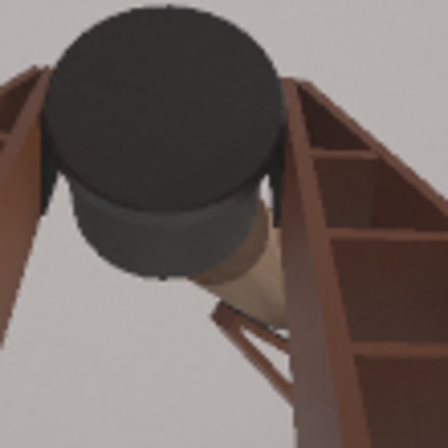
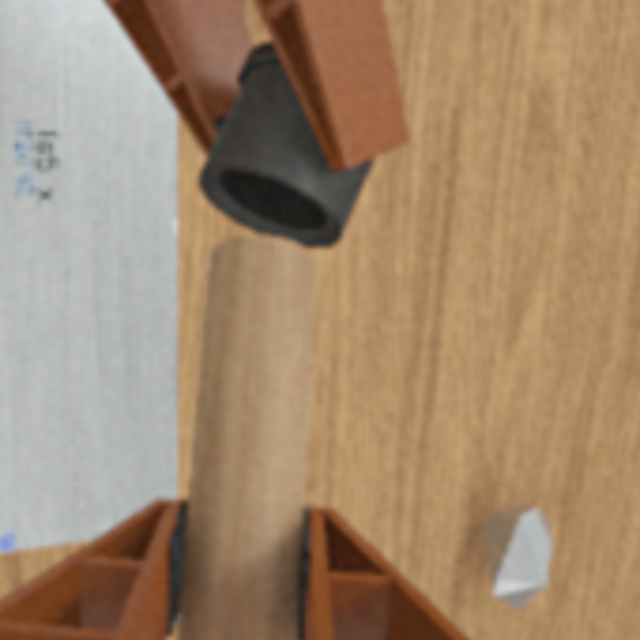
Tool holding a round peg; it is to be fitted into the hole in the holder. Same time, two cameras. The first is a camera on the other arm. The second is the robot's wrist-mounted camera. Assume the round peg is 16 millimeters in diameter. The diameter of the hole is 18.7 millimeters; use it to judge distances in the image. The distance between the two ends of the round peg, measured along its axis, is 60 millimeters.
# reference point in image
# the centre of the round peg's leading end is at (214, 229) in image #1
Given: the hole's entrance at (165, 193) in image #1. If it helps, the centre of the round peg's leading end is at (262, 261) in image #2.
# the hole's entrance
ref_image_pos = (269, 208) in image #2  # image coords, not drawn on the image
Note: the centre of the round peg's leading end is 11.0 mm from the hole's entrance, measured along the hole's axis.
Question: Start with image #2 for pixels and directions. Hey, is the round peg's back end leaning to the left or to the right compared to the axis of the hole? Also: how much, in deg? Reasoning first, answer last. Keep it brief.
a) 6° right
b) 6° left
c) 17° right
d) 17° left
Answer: Tip at (262, 261)
50 mm back along its center line: (239, 595)
If it were straight, that would be at (126, 572)
The difference has a component of 109.1 px to the right
At about 7.28 px/mm, that's 109.1 / 7.28 = 15.0 mm
Its back end leans asin(15.0 / 50) = 17° that way, so its tip points to the left
Answer: c
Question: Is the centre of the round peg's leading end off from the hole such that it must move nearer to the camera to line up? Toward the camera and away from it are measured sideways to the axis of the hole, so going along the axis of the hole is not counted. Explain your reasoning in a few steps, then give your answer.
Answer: Image #2: tip at (262, 261), hole at (269, 208)
Image #1: tip at (214, 229), hole at (165, 193)
Let g be the gap along the axis, d the offset away from image #2's camera, and s the offset to the right in image #2
s ≈ 2.4 mm
In image #2 it looks 7.6 mm out along the axis: 0.92 g + 0.38 d = 7.6
In image #1 it looks 6.9 mm across the axis (right is positive): -0.91 d + 0.41 s = 6.9
Solving: g = 10.9 mm, d = -6.5 mm
Answer: No
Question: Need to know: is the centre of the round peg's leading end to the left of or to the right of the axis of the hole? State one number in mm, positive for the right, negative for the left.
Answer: +2.4
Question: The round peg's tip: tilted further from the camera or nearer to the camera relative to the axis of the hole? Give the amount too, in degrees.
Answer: 10° further
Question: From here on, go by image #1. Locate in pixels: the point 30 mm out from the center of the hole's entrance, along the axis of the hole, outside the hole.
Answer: (165, 276)
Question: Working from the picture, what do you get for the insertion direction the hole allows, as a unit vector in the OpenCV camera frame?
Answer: [0.00, -0.55, -0.83]
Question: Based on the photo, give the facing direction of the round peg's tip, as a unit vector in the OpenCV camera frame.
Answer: [-0.27, -0.35, -0.90]
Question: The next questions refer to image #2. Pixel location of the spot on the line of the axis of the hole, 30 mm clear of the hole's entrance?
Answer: (193, 377)
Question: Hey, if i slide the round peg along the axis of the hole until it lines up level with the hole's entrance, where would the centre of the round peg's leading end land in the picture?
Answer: (290, 200)
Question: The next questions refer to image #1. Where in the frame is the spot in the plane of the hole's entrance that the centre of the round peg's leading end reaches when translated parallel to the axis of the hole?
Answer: (217, 196)
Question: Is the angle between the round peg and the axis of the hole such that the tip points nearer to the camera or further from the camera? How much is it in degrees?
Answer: 13° nearer
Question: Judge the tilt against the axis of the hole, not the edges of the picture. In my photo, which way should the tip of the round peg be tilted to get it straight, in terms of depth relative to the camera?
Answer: Away from the camera
